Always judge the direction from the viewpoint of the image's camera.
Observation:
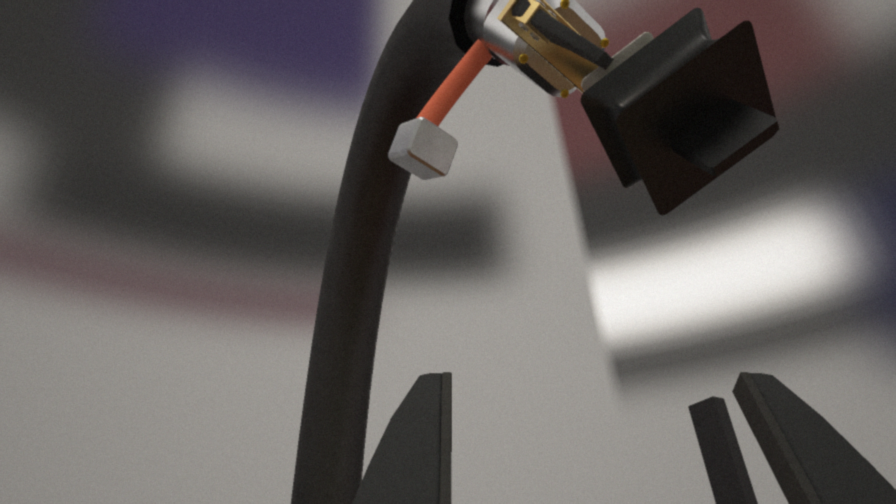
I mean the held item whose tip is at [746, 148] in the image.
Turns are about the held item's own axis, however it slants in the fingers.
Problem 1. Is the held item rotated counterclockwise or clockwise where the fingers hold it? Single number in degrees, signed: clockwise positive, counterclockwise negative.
18
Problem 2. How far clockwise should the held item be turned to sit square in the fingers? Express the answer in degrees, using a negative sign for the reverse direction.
-18
